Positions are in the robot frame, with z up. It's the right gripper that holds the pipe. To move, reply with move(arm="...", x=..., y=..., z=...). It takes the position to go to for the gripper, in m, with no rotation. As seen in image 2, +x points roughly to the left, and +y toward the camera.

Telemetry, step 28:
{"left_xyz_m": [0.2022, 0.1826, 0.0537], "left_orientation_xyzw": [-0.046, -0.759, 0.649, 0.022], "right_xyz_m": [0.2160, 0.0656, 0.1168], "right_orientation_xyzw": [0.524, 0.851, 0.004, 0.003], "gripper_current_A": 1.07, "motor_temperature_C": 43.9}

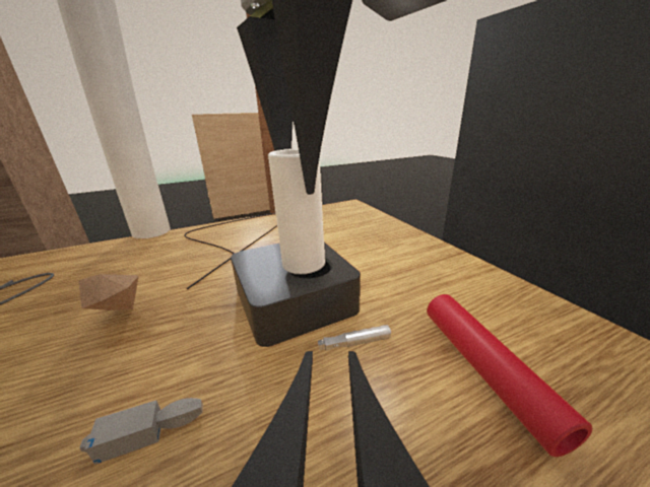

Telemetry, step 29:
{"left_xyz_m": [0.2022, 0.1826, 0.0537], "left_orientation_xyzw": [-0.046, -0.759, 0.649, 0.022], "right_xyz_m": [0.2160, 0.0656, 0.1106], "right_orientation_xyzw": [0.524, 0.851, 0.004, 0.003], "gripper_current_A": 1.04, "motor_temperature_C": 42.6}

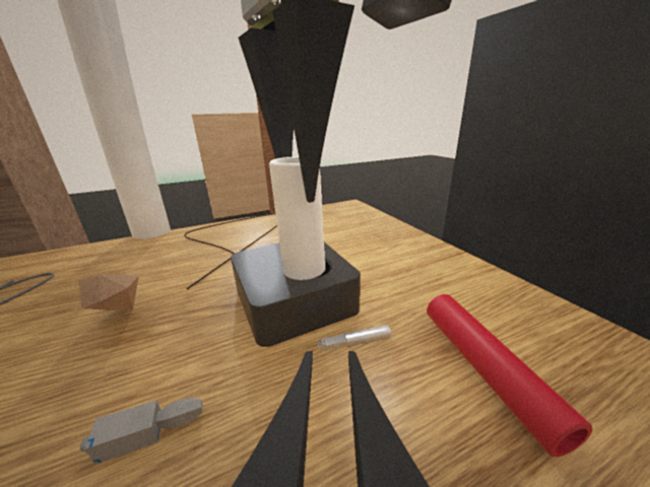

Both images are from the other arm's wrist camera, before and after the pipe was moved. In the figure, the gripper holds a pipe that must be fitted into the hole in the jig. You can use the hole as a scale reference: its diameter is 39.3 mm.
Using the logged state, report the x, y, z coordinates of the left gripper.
[0.2022, 0.1826, 0.0537]
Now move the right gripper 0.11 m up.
move(arm="right", x=0.2160, y=0.0656, z=0.2206)
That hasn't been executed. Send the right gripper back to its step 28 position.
move(arm="right", x=0.2160, y=0.0656, z=0.1168)
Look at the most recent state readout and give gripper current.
1.04 A
